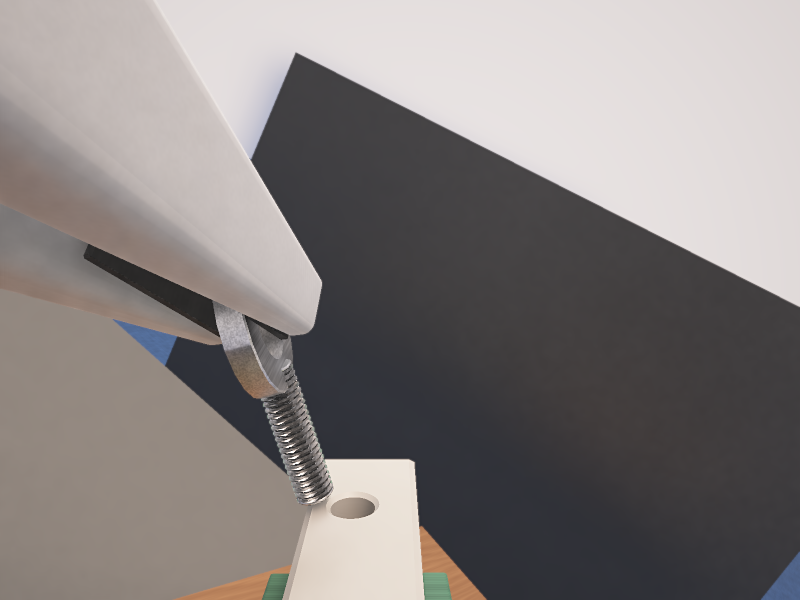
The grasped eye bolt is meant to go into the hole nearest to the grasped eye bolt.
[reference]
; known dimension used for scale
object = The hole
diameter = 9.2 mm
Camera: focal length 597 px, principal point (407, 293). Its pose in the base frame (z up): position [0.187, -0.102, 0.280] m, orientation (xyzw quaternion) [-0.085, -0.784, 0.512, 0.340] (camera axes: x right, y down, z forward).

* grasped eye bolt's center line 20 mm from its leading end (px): (285, 407)
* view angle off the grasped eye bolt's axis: 61°
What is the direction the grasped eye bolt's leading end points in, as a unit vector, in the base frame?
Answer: [-0.55, 0.37, -0.75]
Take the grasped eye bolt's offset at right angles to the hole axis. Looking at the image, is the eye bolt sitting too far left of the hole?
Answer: Yes
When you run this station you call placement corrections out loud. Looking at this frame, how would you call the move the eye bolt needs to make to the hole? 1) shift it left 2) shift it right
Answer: 2
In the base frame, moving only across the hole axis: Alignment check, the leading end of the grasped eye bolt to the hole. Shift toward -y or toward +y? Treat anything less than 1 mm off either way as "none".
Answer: +y
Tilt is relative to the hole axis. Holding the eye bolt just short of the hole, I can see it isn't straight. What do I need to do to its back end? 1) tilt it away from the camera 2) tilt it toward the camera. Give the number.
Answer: 1
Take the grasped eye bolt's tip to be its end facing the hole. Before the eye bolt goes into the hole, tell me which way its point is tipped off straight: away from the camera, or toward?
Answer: Away
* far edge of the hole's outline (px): (352, 493)
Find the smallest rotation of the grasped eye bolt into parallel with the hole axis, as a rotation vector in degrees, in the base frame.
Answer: [-5, -15, -4]
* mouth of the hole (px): (352, 504)
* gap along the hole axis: 2.4 mm
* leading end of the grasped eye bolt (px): (315, 494)
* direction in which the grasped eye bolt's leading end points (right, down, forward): [0.26, 0.93, 0.25]
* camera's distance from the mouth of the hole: 13.1 cm
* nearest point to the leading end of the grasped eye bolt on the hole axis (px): (352, 493)
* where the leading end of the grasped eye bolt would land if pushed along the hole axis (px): (316, 504)
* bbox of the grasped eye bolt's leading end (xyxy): [297, 482, 333, 506]
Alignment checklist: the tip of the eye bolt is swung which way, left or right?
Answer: right
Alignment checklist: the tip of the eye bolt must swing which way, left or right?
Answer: left
